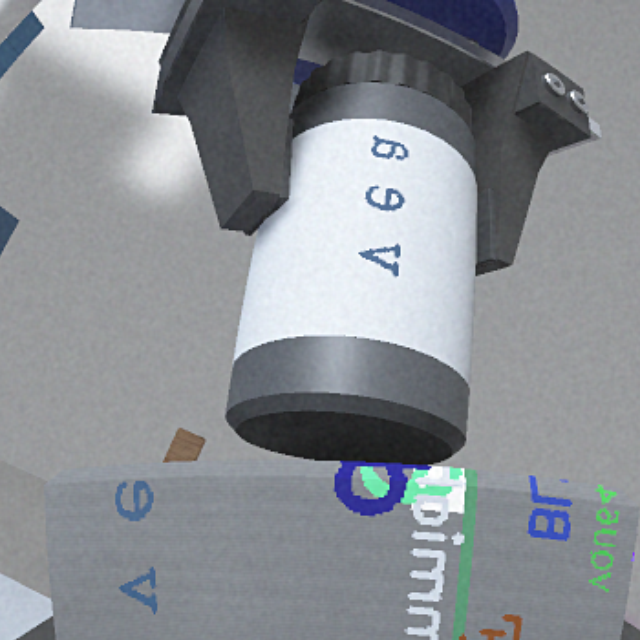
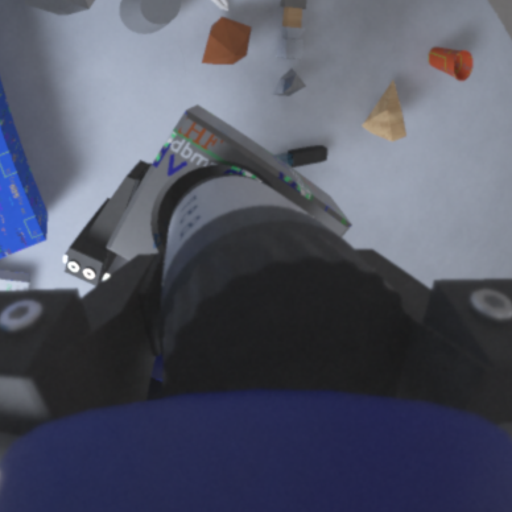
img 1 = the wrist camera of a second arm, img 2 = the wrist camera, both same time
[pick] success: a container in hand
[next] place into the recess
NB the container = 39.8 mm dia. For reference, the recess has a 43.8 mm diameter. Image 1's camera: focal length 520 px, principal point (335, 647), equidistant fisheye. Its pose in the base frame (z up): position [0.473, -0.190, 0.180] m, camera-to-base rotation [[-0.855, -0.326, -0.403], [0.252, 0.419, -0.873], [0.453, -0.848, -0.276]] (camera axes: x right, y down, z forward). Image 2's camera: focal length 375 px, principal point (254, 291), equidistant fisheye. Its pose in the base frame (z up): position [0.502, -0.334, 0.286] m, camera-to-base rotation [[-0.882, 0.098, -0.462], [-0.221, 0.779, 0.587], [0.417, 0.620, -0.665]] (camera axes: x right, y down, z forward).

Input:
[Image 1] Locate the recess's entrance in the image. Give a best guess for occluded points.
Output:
(322, 466)

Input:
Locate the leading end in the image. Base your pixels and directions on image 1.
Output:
(344, 443)

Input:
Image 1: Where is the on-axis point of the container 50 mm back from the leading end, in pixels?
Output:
(370, 209)

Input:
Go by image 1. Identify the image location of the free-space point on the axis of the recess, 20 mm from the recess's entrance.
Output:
(327, 348)

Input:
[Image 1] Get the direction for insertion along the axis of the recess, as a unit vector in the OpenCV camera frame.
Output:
[-0.04, 0.95, 0.32]

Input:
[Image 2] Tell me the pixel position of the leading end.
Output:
(228, 231)

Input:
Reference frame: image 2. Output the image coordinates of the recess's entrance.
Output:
(217, 227)

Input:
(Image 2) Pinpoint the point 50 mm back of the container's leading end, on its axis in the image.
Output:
(255, 291)

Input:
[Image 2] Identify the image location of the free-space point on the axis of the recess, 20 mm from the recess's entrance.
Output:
(214, 251)

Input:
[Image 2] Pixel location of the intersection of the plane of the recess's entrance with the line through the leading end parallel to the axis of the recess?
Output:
(228, 226)

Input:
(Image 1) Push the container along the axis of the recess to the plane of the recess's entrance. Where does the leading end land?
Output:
(343, 467)

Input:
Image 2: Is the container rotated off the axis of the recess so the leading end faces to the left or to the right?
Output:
left

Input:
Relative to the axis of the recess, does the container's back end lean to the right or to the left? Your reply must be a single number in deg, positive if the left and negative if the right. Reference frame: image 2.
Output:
-7

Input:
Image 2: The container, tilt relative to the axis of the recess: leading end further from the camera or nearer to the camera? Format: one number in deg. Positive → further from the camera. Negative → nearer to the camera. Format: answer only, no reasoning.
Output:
8

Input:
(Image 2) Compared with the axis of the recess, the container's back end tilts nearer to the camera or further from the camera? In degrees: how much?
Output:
nearer, 8°

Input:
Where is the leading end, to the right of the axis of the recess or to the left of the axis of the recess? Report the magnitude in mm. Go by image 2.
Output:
right, 4 mm

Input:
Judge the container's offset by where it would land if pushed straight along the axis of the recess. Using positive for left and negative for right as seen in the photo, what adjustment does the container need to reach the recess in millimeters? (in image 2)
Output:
+4 mm

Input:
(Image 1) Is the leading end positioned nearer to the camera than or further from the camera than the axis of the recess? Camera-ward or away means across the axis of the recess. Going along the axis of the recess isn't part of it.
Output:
further

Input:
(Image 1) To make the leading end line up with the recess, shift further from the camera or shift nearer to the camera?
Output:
nearer
